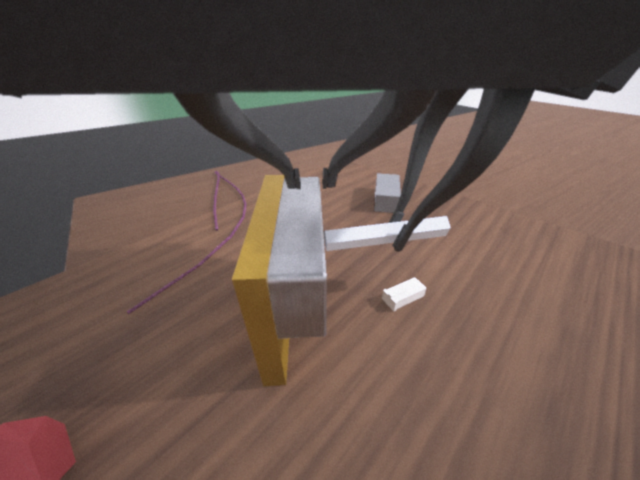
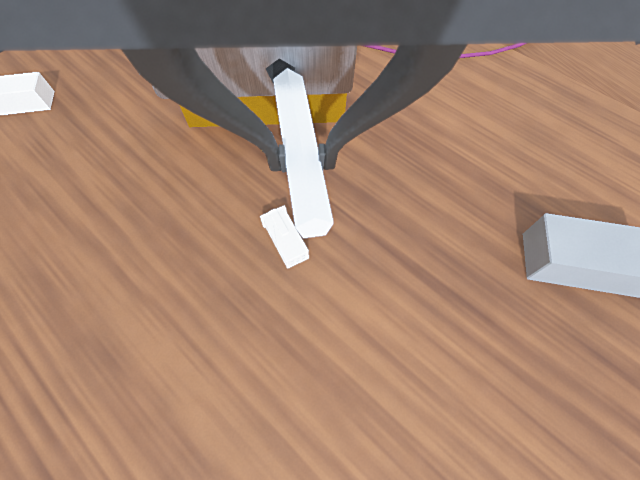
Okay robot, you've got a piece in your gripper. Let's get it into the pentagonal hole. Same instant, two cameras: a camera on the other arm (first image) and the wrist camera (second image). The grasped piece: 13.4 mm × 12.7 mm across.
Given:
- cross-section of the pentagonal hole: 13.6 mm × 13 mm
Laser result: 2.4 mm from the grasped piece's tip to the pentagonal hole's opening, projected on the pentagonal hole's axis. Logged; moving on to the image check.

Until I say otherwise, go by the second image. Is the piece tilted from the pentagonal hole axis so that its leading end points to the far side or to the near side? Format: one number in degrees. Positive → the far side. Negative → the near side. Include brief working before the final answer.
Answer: Leading end at (288,81)
50 mm back along its center line: (303,164)
If it were straight, that would be at (289,167)
The difference has a component of 3.1 px to the near side
At about 1.61 px/mm, that's 3.1 / 1.61 = 1.9 mm
Its back end leans asin(1.9 / 50) = 2° that way, so its leading end points to the far side
=> 2
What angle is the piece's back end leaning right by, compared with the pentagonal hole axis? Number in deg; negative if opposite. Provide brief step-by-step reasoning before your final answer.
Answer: Leading end at (288,81)
50 mm back along its center line: (303,164)
If it were straight, that would be at (289,167)
The difference has a component of 13.2 px right
At about 2.51 px/mm, that's 13.2 / 2.51 = 5.3 mm
Its back end leans asin(5.3 / 50) = 6° that way, so its leading end points left
=> 6
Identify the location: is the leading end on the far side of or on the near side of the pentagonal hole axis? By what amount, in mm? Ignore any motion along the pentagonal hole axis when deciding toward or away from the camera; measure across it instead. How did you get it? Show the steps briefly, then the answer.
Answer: The second image: leading end at (288,81), pentagonal hole at (280,72)
The first image: leading end at (325,240), pentagonal hole at (321,238)
Let g be the gap along the axis, d the offset away from the second image's camera, and s the offset to the right in the second image
s ≈ 3.3 mm
In the second image it looks 3.8 mm out along the axis: 0.61 g + 0.79 d - 0.01 s = 3.8
In the first image it looks 2.3 mm out along the axis: 1.0 g - 0.01 d - 0.02 s = 2.3
Solving: g = 2.4 mm, d = 3.0 mm
=> 3.0 mm to the far side
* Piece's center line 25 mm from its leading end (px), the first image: (363,235)
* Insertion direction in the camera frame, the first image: [-1.00, 0.03, -0.03]
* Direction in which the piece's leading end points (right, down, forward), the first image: [-0.99, 0.12, -0.10]
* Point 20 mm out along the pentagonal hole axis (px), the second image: (280,103)
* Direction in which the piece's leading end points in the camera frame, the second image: [-0.16, -0.87, 0.47]
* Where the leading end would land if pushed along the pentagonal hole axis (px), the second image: (288,78)
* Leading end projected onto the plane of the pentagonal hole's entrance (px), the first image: (321,240)
